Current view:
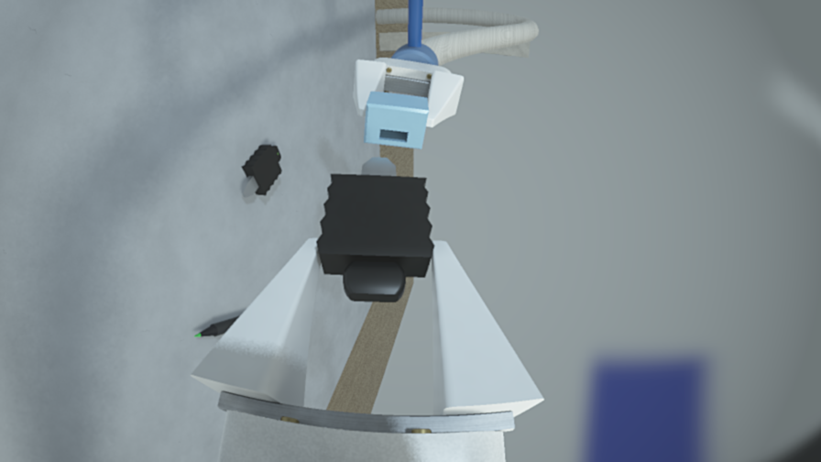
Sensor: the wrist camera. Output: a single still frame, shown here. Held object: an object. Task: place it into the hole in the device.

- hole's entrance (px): [393, 135]
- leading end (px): [379, 159]
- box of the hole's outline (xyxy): [378, 128, 408, 142]
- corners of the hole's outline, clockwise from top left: [379, 128], [408, 132], [406, 142], [378, 139]
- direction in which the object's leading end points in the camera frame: [-0.04, -0.77, 0.64]
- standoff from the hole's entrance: 30.0 mm
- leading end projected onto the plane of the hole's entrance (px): [383, 133]
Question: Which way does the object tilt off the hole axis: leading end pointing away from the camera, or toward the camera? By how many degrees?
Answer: 5° toward
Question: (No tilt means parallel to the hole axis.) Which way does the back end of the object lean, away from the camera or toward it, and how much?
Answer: Away from the camera, 5 degrees.
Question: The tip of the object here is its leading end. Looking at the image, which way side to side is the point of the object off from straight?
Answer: Left
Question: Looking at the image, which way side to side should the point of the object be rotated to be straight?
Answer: Right
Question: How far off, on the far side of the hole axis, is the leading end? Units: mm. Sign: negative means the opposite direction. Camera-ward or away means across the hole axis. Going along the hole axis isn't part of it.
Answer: -0.5
